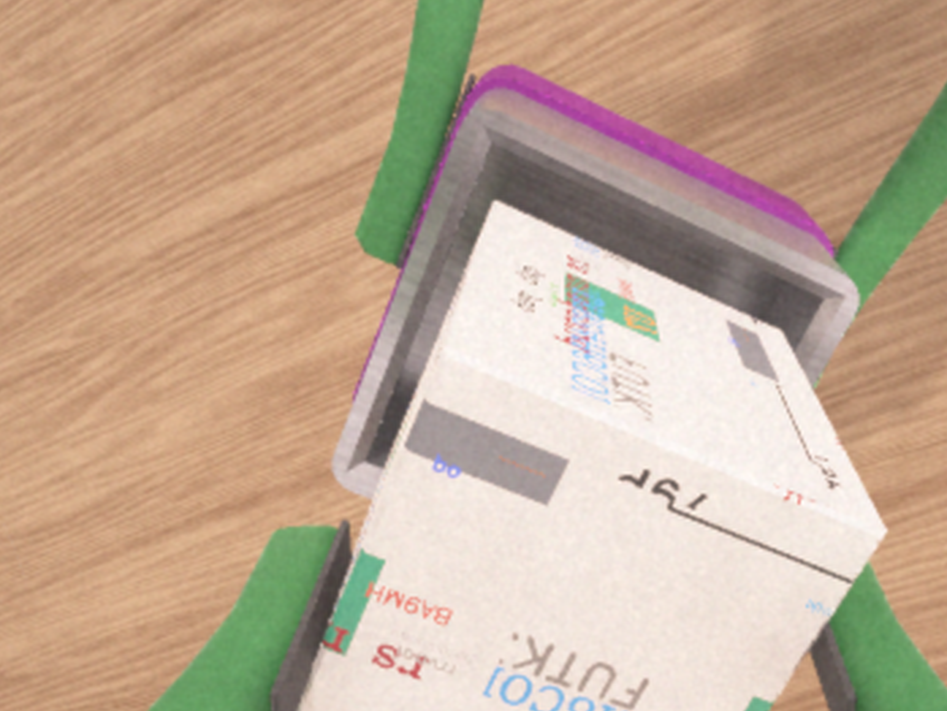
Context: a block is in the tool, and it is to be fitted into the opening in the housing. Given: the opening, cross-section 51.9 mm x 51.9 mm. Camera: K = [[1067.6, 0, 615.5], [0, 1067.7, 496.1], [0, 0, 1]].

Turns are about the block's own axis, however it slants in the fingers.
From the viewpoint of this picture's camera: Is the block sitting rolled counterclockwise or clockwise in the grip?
clockwise
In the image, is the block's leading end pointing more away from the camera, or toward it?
away
